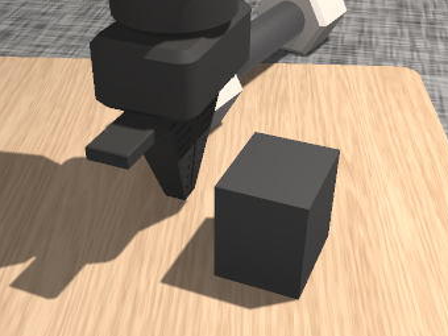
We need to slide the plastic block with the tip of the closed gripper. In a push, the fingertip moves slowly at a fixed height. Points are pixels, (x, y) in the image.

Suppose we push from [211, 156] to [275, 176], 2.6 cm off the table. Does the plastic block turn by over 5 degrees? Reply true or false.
true

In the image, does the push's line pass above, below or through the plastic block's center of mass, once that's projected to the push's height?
Above it

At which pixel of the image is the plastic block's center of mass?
[276, 213]

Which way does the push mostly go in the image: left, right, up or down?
right
